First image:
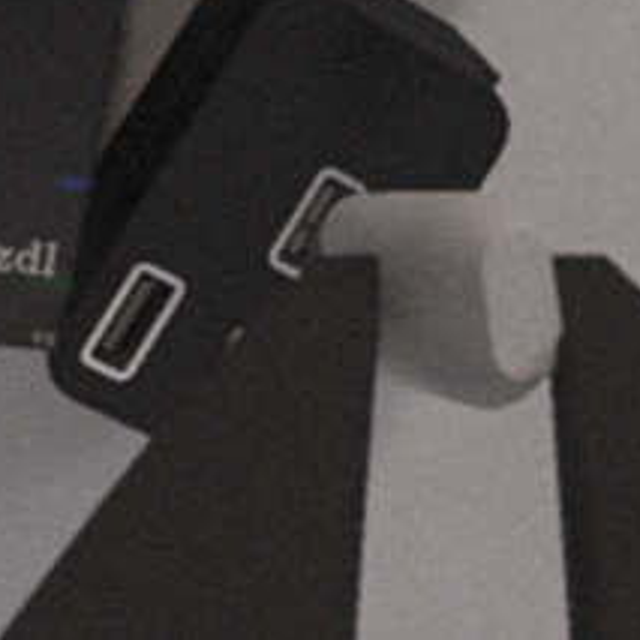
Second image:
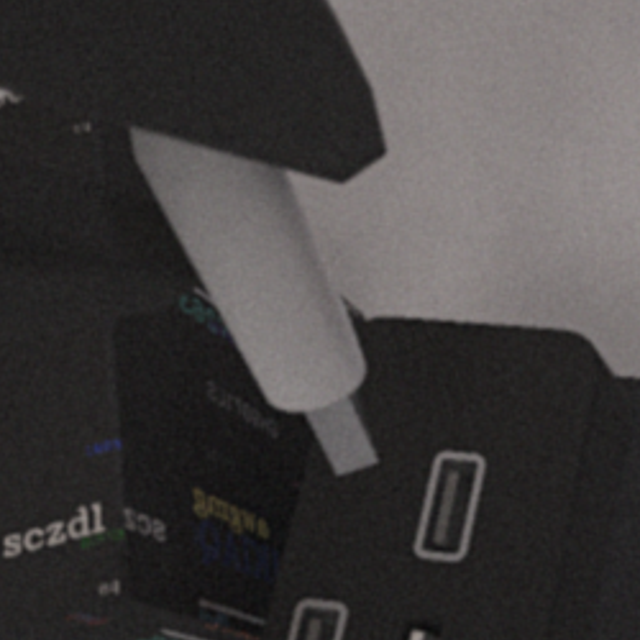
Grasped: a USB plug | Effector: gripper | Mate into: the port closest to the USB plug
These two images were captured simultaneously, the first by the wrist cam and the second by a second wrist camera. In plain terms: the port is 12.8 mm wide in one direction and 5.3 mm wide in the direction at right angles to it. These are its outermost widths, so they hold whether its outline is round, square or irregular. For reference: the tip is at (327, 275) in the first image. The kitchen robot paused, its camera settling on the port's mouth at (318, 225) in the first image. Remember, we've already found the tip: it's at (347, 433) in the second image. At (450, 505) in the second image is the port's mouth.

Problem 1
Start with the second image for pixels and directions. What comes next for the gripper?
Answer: Swing the USB plug's tail end 5° left and 23° down in the image, pivoting on its tip. Turn it 35° clockwise, as seen from its tail end. Move the USB plug 2.6 mm right and 1.9 mm down in the image. Then guide it straight in.
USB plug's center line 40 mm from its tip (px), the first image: (491, 299)
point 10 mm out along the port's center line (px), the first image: (327, 255)
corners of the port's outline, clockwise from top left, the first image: (327, 173), (361, 192), (308, 277), (274, 258)
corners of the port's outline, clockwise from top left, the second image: (441, 457), (479, 461), (459, 555), (420, 551)
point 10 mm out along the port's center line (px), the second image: (416, 482)
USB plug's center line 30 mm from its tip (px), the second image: (238, 209)
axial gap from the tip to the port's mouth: 22.3 mm
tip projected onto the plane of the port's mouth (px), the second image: (432, 492)
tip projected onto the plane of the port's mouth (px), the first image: (306, 204)
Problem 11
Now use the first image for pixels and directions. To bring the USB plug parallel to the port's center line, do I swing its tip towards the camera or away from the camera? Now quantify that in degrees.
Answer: towards, 14°
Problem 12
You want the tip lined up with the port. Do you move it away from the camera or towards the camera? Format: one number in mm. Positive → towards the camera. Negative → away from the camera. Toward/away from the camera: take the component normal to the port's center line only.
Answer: -3.1
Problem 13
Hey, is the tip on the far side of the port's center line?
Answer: no
